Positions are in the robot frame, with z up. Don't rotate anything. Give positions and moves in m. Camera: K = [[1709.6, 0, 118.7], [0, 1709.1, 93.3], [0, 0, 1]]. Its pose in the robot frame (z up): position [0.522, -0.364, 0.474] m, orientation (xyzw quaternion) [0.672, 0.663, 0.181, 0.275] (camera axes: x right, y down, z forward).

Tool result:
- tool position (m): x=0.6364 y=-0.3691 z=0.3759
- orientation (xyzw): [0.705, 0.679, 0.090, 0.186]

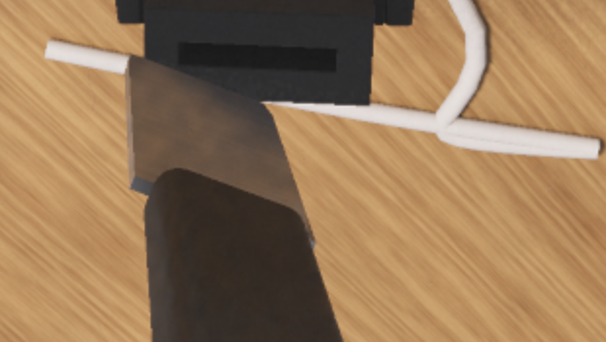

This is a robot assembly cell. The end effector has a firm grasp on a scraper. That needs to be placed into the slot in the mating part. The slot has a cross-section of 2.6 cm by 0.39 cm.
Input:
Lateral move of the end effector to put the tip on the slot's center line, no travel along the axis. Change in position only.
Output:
x=0.0002 y=0.0088 z=0.0001
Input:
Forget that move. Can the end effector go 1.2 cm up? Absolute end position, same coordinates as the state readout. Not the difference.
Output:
x=0.6364 y=-0.3691 z=0.3879
